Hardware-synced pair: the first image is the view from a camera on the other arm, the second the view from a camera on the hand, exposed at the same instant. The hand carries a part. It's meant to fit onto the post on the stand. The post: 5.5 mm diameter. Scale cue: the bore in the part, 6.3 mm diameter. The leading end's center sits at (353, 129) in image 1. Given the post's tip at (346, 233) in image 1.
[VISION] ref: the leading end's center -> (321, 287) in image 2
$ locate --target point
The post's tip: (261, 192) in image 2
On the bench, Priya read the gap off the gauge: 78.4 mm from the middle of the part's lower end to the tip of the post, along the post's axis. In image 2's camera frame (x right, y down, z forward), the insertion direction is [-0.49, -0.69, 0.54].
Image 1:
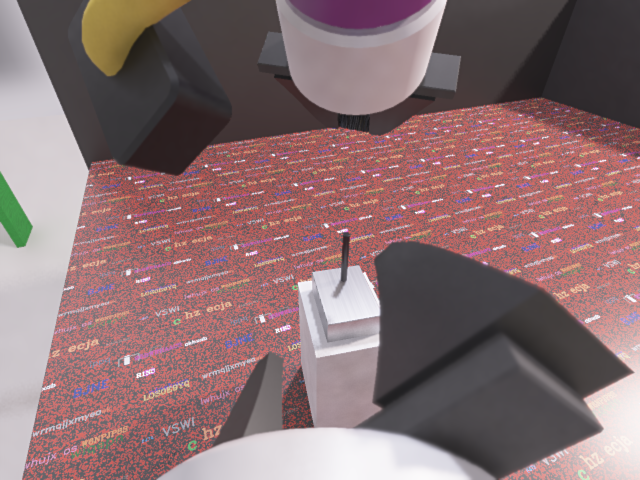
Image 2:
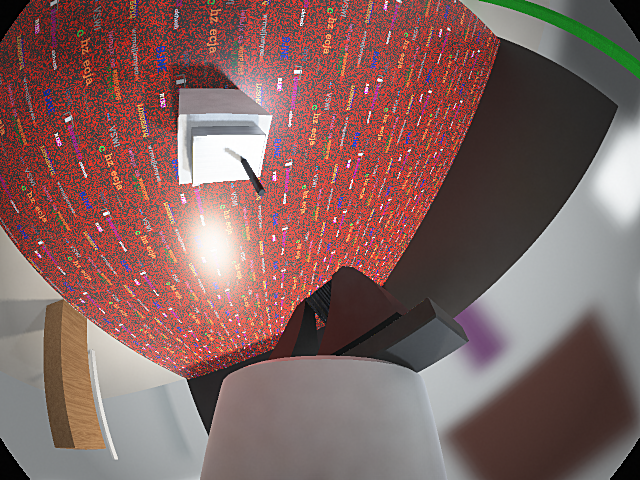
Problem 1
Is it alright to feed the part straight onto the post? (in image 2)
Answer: No. Swing the part's tail end 6.3° left and 20.5° closer to the camera, pivoting on its leading end. Move the part 1 mm left and 2 mm closer to the camera. Then guide it straight on.
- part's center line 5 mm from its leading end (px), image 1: (355, 121)
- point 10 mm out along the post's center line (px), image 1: (347, 222)
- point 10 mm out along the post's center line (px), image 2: (266, 201)
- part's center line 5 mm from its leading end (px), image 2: (327, 295)
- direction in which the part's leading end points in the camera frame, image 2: [-0.62, -0.76, 0.20]
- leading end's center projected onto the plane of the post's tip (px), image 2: (264, 193)
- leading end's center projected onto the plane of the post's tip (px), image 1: (346, 232)
